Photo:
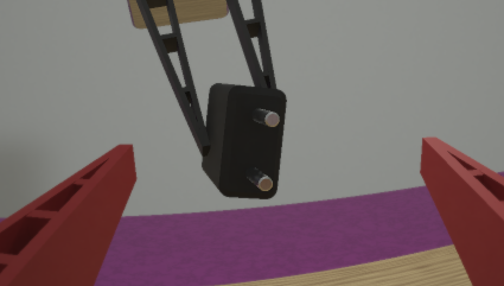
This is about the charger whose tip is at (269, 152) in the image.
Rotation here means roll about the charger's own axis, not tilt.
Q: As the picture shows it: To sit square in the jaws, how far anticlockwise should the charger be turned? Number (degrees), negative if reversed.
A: +17

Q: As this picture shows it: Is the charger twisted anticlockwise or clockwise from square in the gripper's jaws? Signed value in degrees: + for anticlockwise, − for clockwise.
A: -17

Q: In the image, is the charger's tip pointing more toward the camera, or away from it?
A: toward
